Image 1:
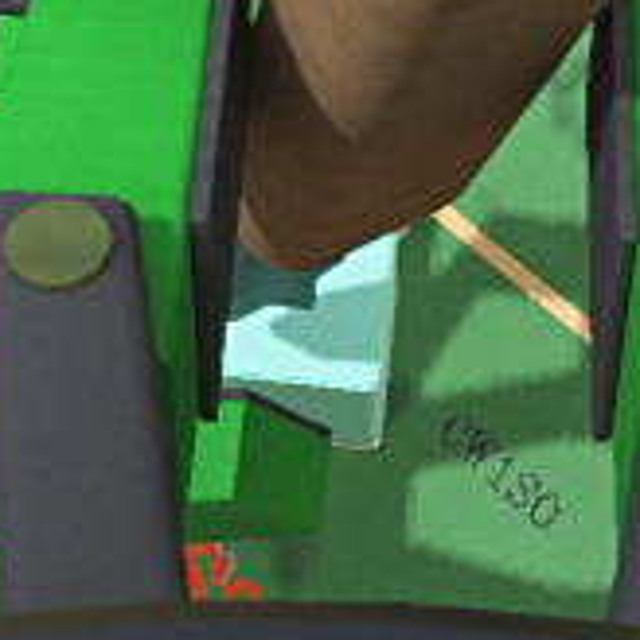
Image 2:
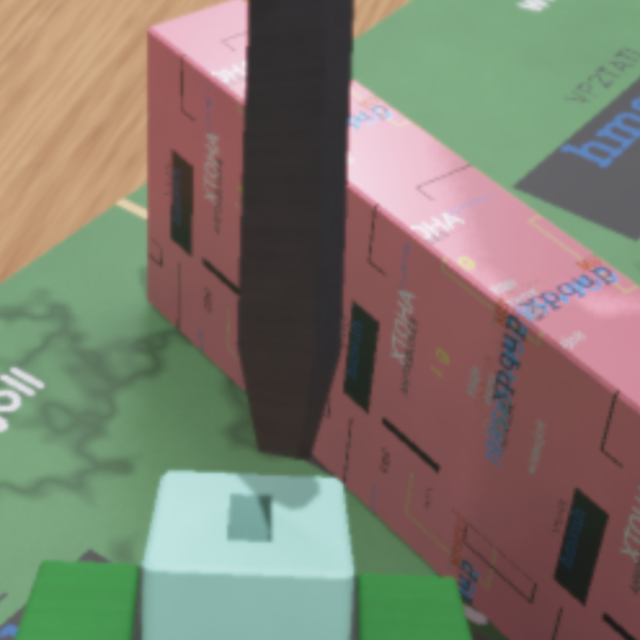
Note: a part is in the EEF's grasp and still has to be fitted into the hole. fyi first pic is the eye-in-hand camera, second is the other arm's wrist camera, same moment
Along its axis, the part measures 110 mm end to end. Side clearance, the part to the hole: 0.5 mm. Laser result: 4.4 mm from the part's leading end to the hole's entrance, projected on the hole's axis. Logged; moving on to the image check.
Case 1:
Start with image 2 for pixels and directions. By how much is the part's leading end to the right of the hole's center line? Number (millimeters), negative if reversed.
2.3
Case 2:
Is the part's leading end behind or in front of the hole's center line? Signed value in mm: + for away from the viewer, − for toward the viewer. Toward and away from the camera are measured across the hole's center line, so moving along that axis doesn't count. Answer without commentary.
1.8
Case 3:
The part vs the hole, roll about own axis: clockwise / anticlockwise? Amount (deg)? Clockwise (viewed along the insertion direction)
Anticlockwise, 34°
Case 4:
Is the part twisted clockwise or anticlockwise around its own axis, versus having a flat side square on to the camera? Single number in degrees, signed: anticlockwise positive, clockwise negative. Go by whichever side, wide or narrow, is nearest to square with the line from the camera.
35
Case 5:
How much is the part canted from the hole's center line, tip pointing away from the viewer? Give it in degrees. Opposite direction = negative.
-9
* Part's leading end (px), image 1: (262, 300)
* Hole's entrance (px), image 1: (245, 281)
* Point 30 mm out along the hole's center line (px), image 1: (224, 180)
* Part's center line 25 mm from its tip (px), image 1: (305, 223)
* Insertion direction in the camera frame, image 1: [0.02, 0.41, 0.91]
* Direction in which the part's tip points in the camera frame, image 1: [-0.14, 0.39, 0.91]
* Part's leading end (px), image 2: (283, 455)
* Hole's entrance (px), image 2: (250, 517)
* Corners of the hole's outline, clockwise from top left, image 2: (230, 493), (272, 495), (272, 542), (226, 540)
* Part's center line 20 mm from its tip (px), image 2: (293, 185)
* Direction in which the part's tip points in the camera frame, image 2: [-0.03, 0.99, 0.14]
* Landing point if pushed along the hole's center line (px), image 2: (281, 510)
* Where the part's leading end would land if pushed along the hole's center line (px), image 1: (264, 313)
